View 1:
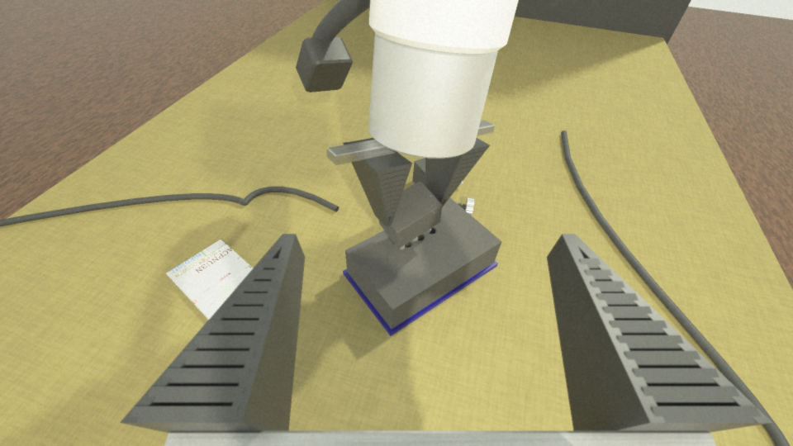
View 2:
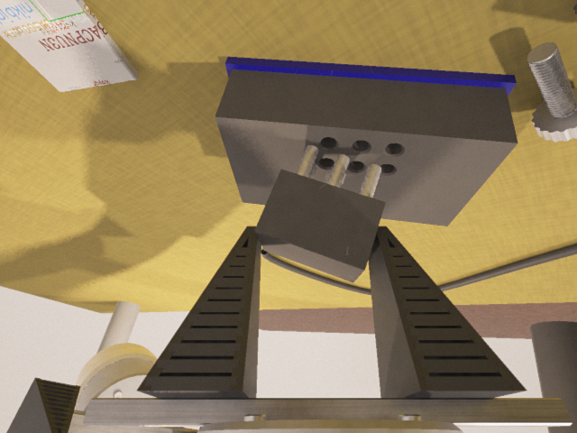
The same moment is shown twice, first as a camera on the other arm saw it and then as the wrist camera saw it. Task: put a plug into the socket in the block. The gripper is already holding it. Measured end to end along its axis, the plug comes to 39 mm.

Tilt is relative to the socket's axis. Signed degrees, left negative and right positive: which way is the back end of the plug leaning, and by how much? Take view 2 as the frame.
-13°

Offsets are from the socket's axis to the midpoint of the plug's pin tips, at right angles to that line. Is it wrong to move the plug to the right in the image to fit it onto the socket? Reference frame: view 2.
No

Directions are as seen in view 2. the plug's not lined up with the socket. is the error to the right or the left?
to the left

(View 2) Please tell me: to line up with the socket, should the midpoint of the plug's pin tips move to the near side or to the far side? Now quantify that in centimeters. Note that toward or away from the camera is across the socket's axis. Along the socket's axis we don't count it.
0.07 cm to the near side

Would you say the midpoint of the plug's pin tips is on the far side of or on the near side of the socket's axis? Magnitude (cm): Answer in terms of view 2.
0.07 cm to the far side

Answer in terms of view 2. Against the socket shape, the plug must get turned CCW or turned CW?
CCW

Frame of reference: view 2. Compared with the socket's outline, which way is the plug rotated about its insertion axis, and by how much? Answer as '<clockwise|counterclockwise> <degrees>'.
clockwise 2

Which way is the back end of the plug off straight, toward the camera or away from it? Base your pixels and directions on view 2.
Away from the camera, by 7°.

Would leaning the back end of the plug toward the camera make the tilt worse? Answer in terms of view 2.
No
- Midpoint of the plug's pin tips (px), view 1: [410, 232]
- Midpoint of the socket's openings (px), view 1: [415, 232]
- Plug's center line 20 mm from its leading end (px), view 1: [409, 219]
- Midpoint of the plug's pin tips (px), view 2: [341, 166]
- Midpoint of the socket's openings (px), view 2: [358, 157]
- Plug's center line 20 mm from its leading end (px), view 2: [325, 211]
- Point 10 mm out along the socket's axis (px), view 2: [356, 178]
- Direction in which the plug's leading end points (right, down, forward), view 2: [0.36, -0.88, 0.31]
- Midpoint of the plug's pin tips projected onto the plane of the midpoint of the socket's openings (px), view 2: [342, 157]
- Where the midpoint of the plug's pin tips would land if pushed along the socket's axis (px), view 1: [409, 236]

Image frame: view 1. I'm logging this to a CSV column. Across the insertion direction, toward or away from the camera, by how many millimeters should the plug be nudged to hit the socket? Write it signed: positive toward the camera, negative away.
-4.9

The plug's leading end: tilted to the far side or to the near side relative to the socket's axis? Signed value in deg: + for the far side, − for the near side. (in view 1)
14

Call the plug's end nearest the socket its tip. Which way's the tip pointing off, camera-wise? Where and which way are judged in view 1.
Away from the camera.

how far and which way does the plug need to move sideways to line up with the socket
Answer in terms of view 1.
3.7 mm right
